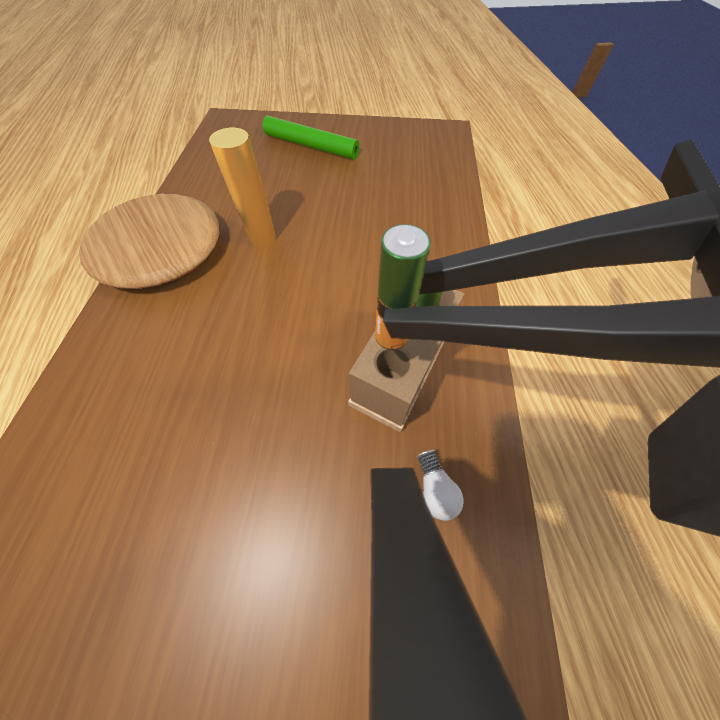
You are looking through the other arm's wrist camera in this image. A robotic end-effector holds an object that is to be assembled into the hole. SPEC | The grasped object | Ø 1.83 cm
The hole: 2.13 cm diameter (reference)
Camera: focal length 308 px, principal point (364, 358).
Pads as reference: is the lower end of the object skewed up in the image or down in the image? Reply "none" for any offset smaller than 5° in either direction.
none
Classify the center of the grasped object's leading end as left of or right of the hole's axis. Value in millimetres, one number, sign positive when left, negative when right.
3.7
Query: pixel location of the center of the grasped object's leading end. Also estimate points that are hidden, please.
(391, 335)
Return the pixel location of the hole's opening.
(393, 361)
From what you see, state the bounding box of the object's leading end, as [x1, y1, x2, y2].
[375, 322, 408, 350]
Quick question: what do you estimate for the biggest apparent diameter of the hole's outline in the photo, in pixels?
34 px
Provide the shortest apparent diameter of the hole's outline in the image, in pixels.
29 px
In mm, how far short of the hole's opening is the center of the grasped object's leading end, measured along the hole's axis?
27.8 mm
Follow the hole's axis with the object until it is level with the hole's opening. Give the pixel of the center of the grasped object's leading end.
(387, 359)
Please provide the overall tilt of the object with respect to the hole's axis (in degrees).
0°
